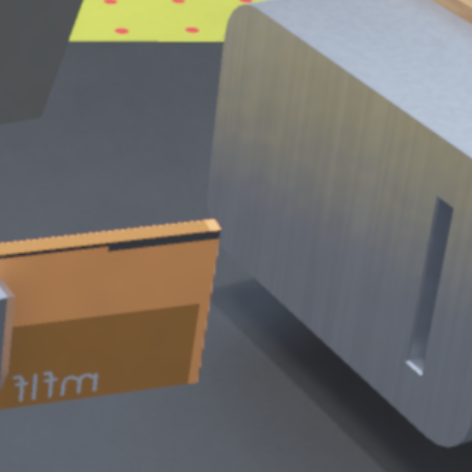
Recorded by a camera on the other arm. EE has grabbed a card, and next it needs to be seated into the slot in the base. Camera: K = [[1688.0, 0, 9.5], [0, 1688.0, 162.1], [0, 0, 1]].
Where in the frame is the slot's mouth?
(428, 287)

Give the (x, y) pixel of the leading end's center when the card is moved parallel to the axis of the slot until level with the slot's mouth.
(385, 256)

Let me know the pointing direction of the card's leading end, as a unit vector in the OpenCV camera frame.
[0.97, -0.10, 0.24]

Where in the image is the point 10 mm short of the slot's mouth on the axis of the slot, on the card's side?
(364, 305)

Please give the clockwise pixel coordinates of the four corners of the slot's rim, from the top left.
(437, 198), (451, 209), (420, 372), (407, 361)

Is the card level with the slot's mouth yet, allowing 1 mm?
no

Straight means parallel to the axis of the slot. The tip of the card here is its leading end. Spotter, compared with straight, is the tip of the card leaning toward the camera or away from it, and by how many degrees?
Toward the camera, 9°

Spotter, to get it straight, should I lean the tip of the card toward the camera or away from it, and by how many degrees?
Away from the camera, 9°

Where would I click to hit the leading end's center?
(206, 303)

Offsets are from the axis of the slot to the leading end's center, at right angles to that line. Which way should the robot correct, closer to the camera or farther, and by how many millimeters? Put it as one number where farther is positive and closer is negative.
-7 mm

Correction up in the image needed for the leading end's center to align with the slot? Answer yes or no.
no

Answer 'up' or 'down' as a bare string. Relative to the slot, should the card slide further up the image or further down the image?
down

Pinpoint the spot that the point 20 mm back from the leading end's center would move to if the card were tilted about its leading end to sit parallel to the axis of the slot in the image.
(63, 340)

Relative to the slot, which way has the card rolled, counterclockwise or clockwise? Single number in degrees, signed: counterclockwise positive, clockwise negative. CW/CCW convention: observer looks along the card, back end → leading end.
-4
